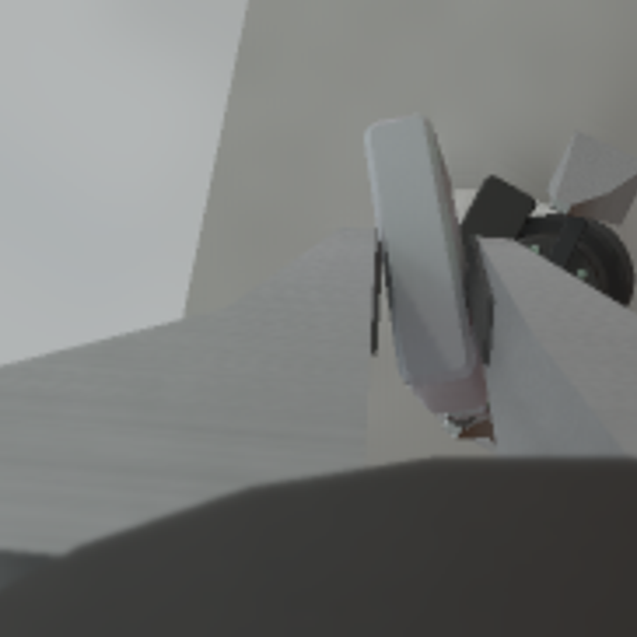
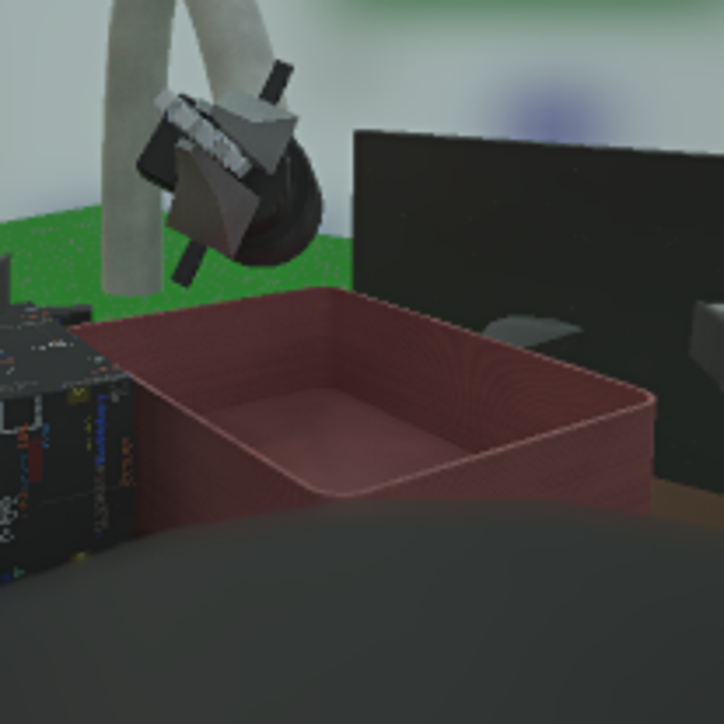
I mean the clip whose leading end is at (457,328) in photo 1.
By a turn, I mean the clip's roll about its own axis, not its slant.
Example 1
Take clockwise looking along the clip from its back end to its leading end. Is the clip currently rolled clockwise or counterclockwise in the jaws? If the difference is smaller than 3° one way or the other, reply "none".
counterclockwise
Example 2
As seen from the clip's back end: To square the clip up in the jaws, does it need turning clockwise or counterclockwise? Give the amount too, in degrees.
clockwise, 11°
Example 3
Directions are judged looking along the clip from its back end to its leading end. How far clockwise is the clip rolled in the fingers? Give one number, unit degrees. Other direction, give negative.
-11
